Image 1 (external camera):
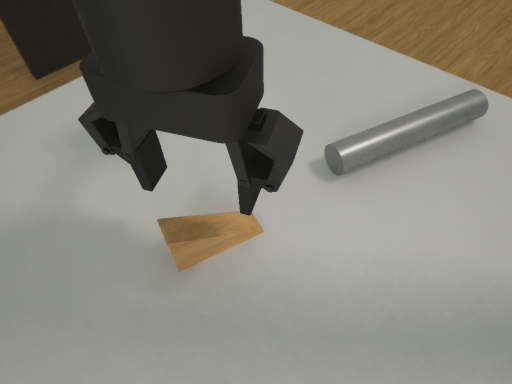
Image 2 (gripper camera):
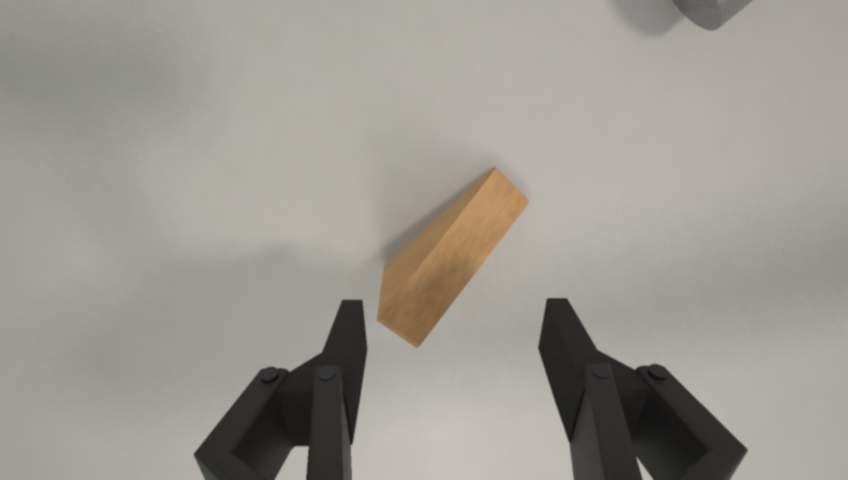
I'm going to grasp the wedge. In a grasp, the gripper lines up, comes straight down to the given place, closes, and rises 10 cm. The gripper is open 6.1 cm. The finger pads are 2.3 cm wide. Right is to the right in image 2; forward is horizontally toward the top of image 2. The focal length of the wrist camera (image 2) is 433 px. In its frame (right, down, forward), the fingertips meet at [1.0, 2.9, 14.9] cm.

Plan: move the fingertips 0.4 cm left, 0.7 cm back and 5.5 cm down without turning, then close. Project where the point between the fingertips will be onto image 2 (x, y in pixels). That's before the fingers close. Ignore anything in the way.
[437, 256]

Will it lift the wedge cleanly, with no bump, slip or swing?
Yes

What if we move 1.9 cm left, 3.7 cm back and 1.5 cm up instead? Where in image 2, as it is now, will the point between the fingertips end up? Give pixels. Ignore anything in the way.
[400, 431]

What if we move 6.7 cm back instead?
[448, 444]
